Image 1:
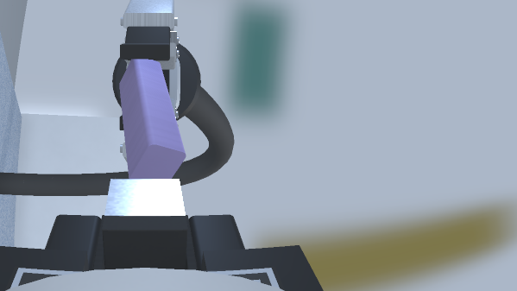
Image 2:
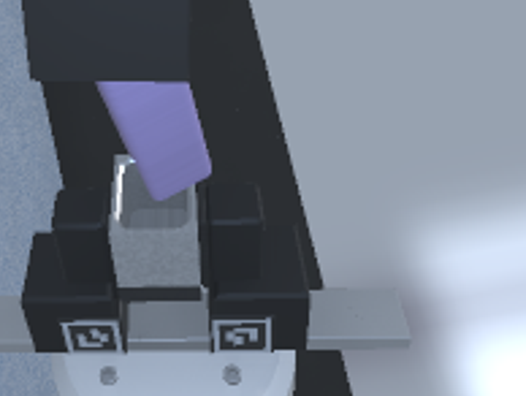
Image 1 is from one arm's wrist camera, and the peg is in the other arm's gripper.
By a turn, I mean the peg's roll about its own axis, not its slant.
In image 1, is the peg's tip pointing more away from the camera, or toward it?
toward
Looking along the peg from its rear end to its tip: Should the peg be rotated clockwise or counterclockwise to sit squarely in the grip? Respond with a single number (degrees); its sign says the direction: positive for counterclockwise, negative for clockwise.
-21
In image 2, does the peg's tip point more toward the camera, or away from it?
away
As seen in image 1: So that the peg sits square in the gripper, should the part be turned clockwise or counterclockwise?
counterclockwise
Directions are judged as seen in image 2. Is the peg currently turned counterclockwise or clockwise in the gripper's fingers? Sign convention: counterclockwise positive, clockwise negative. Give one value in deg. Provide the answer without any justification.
21
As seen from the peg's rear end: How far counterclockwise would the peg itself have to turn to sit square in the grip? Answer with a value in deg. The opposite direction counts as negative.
-21
